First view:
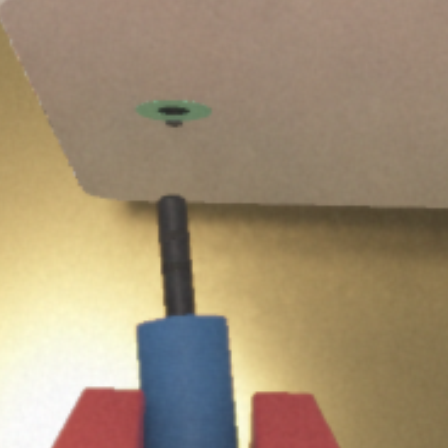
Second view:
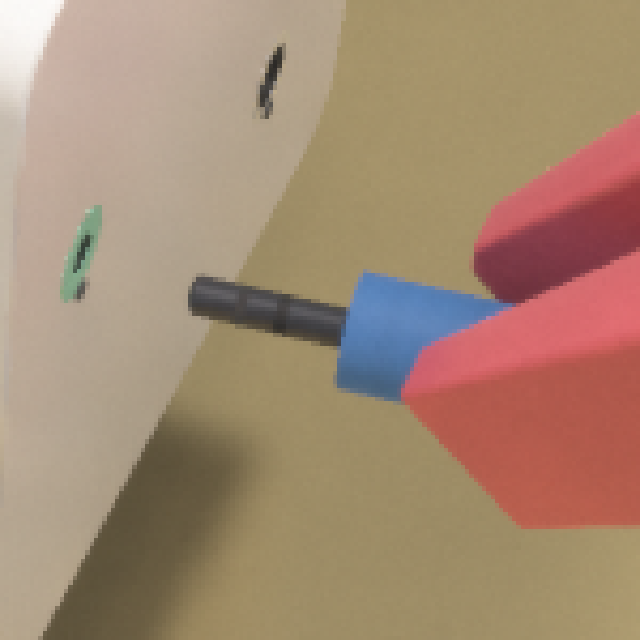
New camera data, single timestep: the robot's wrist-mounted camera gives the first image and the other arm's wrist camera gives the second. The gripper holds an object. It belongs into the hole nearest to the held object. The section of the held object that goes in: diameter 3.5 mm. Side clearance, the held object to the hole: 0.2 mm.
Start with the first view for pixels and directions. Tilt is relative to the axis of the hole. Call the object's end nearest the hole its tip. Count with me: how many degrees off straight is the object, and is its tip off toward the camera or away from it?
3 degrees, away from the camera.
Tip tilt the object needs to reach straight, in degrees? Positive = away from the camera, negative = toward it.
-3°
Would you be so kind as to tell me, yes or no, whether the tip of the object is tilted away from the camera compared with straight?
Yes
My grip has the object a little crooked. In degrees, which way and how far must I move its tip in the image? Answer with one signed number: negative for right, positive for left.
-6°
